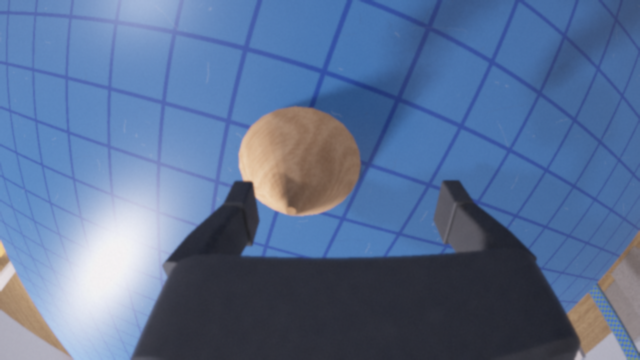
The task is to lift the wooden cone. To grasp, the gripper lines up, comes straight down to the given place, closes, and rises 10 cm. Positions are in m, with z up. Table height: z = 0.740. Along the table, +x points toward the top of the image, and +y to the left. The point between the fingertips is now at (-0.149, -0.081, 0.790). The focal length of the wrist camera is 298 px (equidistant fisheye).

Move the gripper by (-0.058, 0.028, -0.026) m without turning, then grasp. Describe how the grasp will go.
The fingers miss it, and close on air.

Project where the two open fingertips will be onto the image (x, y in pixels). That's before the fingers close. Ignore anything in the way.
(235, 249) and (367, 250)

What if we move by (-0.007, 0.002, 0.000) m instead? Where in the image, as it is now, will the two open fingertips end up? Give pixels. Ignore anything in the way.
(255, 213) and (431, 212)
